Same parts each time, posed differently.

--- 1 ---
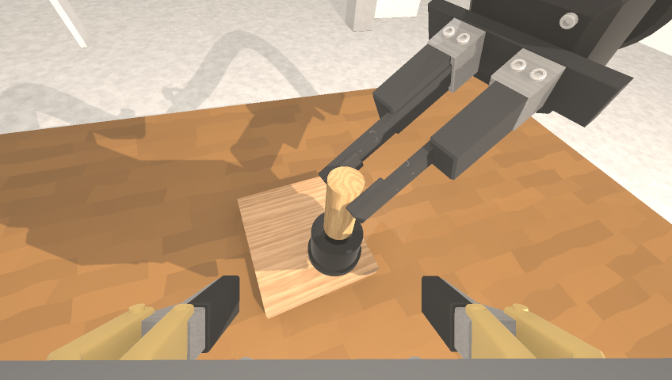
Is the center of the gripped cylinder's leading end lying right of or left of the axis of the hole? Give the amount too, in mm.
0 mm
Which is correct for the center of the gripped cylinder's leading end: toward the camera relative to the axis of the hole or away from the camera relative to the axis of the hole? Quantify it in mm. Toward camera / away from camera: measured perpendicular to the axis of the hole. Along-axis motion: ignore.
0 mm
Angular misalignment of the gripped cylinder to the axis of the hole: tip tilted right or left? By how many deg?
0°
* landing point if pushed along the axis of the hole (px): (337, 230)

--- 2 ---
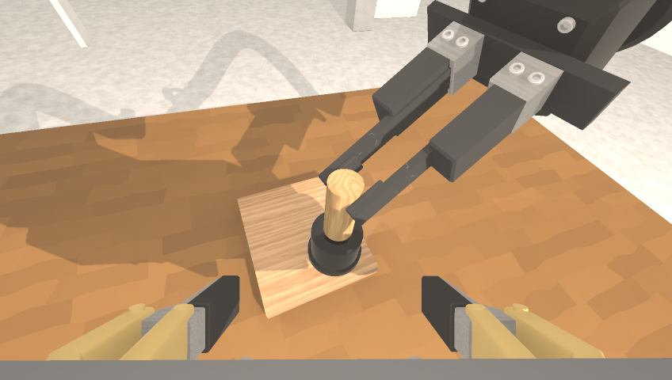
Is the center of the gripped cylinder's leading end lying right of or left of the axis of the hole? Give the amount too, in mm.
0 mm
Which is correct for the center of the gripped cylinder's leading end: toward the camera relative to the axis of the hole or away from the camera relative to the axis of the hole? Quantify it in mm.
0 mm
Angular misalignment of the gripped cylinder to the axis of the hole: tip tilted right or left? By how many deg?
0°
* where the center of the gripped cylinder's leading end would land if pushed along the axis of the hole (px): (337, 231)

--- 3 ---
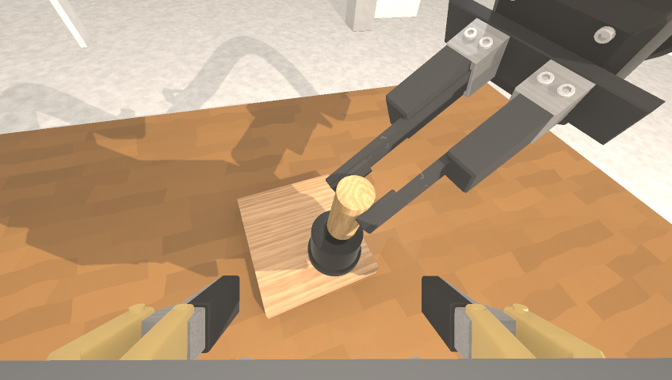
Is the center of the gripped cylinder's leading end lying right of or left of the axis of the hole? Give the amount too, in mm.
right, 2 mm
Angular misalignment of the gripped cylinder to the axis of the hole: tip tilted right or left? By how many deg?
left, 4°
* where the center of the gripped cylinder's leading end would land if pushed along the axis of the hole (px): (340, 231)

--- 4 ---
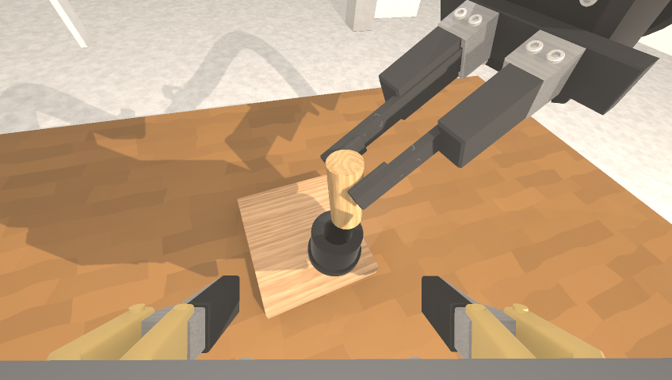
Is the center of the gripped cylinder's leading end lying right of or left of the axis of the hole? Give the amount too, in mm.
right, 3 mm
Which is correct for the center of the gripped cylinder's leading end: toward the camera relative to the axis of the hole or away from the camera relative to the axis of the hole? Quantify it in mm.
away, 3 mm
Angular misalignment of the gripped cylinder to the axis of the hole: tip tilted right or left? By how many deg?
right, 8°
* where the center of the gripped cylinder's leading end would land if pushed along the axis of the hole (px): (343, 227)

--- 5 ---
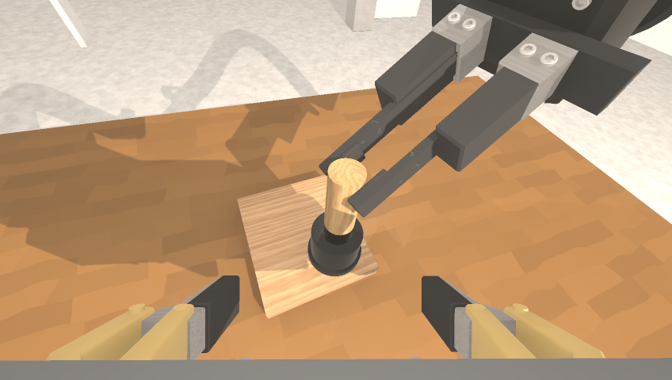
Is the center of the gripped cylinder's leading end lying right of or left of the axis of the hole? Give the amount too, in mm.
0 mm
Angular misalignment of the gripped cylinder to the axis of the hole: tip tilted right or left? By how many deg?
0°
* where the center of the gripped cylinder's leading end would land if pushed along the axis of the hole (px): (337, 231)

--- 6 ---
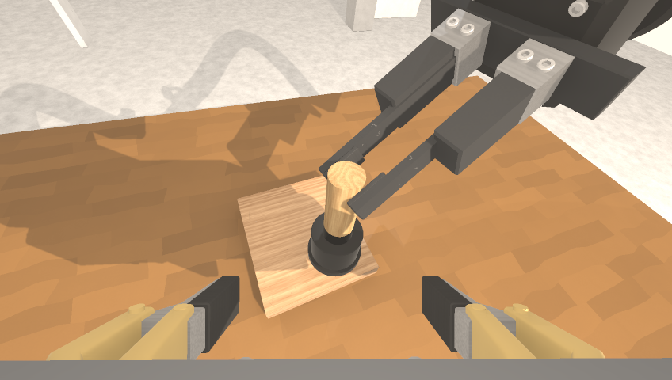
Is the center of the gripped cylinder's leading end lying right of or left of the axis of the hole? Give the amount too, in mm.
0 mm
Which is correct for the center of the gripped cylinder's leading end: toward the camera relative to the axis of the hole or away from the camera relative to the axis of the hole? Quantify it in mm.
0 mm
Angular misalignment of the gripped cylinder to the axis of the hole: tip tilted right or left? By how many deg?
0°
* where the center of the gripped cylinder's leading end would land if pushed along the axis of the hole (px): (337, 231)
